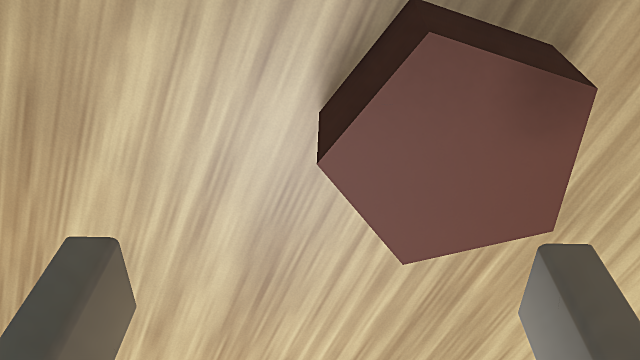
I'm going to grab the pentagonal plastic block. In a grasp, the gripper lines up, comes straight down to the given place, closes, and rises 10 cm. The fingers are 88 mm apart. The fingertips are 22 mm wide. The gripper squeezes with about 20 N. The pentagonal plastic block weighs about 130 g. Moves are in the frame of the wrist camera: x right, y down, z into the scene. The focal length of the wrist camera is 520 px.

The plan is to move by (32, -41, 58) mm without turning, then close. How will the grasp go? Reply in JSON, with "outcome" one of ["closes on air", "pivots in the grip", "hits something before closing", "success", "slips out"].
{"outcome": "success"}

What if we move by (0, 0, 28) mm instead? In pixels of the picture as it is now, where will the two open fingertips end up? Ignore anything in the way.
(166, 254) and (485, 259)

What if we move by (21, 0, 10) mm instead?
(233, 265) and (597, 271)

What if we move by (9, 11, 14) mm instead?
(186, 308) and (539, 314)

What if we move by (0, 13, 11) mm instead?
(146, 319) and (509, 325)

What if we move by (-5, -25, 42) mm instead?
(164, 167) and (453, 171)

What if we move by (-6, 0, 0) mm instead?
(103, 273) and (499, 279)

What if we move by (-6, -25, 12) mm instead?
(121, 163) and (480, 167)

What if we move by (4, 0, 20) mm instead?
(173, 259) and (511, 264)
